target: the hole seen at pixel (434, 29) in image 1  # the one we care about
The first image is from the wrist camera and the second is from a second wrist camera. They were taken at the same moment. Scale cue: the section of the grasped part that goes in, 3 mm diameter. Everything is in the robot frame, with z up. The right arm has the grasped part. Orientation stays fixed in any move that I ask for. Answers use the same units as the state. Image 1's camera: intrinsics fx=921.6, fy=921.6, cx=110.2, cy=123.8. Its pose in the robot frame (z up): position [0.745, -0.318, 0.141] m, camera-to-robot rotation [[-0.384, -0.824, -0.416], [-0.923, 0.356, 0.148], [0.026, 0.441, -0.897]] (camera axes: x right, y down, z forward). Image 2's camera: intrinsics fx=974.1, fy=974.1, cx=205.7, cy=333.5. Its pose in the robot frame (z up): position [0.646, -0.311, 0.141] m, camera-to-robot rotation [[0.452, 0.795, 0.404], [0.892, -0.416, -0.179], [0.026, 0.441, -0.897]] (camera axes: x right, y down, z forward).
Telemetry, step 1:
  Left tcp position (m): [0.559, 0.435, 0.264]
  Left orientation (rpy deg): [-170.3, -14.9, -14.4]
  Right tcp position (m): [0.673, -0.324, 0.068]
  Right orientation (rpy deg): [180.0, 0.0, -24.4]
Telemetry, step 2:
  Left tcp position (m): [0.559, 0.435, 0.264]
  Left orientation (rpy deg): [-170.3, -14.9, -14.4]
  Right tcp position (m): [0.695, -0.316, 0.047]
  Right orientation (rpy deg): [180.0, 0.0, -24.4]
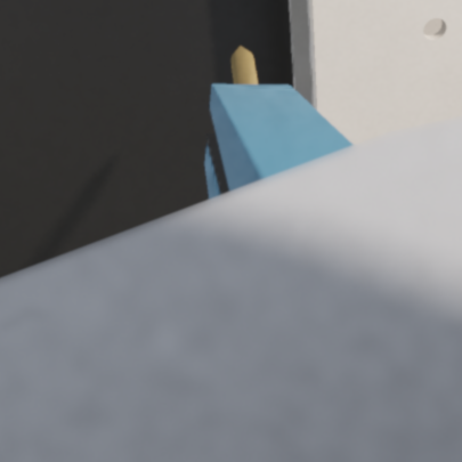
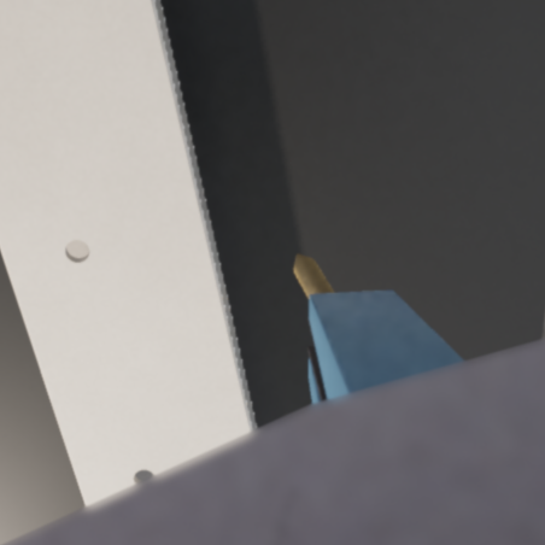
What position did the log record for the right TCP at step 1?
[0.673, -0.324, 0.068]

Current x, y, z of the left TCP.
[0.559, 0.435, 0.264]

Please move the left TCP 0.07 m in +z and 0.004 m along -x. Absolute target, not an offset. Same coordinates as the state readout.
[0.555, 0.435, 0.334]

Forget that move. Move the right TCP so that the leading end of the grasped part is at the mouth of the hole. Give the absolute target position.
[0.683, -0.343, 0.040]
